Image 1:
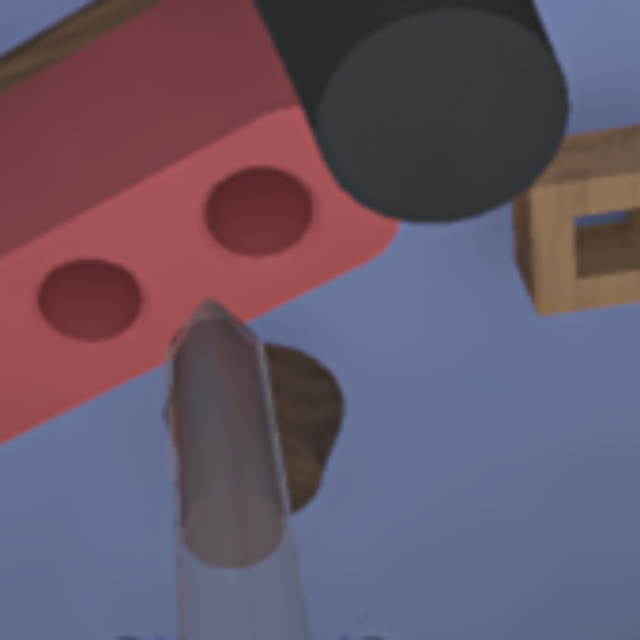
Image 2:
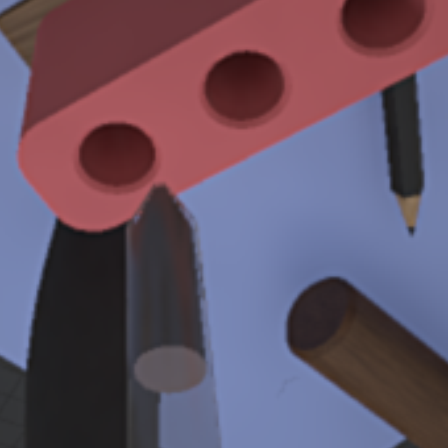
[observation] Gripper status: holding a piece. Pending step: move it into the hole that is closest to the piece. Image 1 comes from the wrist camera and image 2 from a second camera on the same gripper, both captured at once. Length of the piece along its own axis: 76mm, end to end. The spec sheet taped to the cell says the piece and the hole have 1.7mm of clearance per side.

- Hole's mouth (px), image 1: [259, 218]
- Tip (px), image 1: [209, 308]
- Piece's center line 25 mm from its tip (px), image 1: [221, 426]
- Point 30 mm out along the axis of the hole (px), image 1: [277, 353]
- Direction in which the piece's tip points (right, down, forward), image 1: [-0.02, -0.38, 0.93]
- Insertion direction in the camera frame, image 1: [0.00, -0.46, 0.89]
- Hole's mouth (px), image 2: [117, 158]
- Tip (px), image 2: [160, 188]
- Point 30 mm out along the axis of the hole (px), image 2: [119, 251]
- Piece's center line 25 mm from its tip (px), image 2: [165, 285]
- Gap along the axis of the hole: 16.2 mm
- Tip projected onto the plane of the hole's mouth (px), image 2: [156, 142]
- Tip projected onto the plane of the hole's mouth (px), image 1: [205, 239]

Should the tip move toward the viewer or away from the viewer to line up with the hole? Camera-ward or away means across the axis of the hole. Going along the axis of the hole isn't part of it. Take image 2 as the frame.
Away

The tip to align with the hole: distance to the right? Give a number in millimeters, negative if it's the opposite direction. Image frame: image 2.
-8.4

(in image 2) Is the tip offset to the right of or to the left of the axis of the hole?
Right

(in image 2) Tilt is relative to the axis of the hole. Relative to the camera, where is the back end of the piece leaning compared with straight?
Away from the camera

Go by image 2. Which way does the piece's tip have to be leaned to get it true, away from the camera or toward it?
Away
